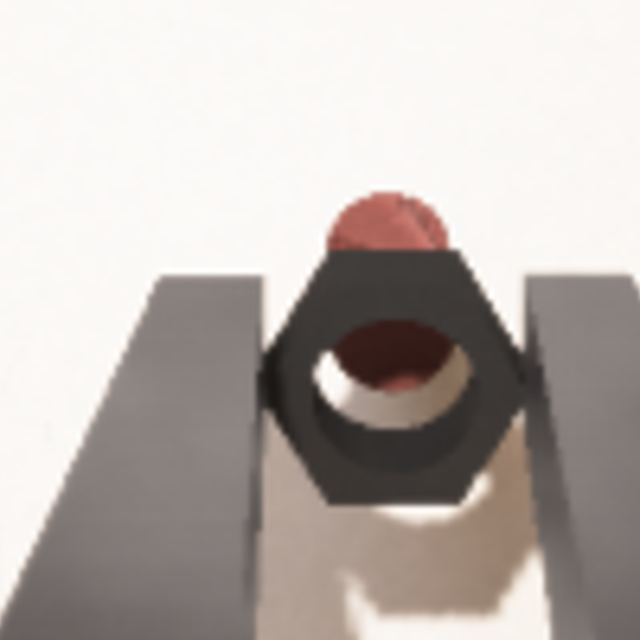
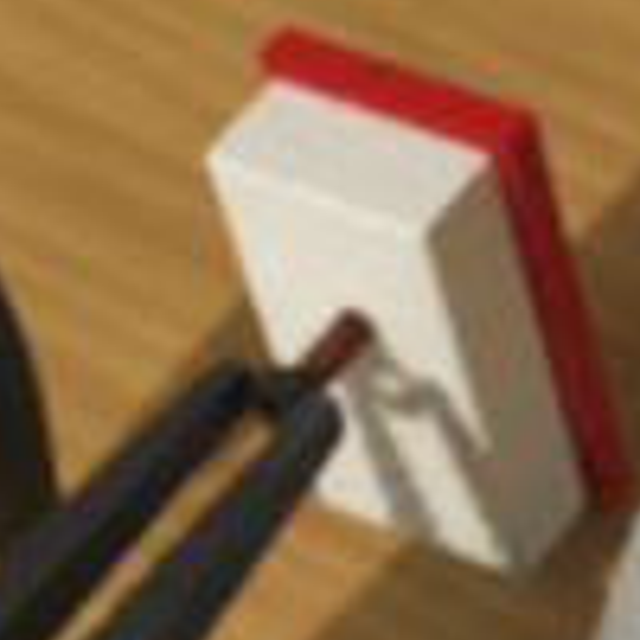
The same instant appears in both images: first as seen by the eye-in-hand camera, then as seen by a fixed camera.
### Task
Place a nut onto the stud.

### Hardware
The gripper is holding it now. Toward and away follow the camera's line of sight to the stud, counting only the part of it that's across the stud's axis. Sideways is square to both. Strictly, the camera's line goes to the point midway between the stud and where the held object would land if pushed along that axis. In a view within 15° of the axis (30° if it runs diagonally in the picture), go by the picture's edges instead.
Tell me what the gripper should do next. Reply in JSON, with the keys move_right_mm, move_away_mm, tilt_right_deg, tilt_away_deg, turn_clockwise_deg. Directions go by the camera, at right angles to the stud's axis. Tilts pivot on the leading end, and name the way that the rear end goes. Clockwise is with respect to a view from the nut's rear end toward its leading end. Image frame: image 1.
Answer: {"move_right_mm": 0.0, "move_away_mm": 0.0, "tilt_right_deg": 0, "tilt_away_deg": 0, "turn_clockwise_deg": 0}
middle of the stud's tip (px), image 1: (391, 331)
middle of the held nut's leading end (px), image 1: (392, 354)
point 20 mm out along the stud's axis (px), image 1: (400, 509)
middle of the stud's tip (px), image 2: (312, 375)
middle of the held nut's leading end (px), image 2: (300, 388)
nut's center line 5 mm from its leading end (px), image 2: (278, 413)
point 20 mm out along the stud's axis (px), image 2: (225, 474)
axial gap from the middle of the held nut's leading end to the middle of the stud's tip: 2.8 mm
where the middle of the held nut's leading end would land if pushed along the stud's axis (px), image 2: (312, 375)
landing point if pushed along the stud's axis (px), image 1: (391, 331)
